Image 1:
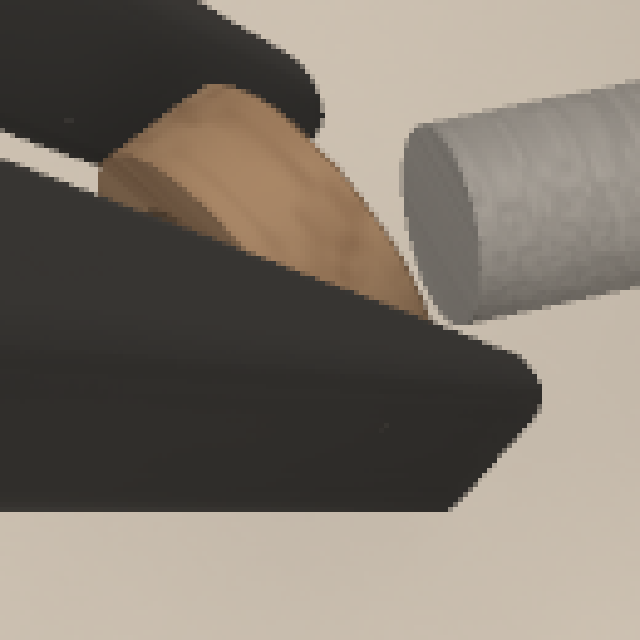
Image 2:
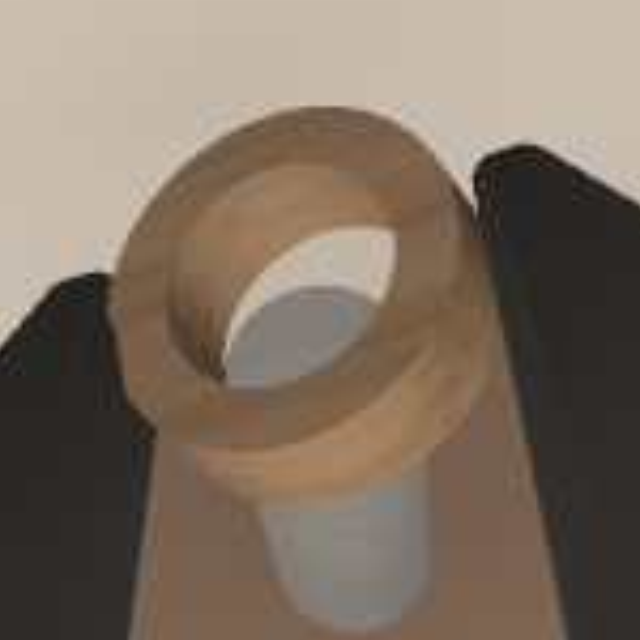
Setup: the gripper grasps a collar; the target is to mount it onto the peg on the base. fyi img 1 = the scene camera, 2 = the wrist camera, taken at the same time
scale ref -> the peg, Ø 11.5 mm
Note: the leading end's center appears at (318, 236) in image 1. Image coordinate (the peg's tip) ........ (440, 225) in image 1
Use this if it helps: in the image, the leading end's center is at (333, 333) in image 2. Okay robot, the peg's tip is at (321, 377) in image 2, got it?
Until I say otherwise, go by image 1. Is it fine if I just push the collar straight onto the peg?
No. Swing the collar's rear end 24 degrees up in the image, pivoting on its leading end. Shift the collar 0.001 m down in the image and 0.001 m closer to the camera. Then slide it straight on.
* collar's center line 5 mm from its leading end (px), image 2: (295, 292)
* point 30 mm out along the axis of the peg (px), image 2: (286, 183)
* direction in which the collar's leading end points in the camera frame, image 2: [0.42, 0.45, 0.79]
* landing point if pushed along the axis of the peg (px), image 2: (339, 372)
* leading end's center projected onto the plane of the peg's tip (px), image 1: (433, 212)
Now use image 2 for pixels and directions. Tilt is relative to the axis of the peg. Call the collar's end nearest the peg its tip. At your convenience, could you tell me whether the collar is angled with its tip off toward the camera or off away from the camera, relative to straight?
Toward
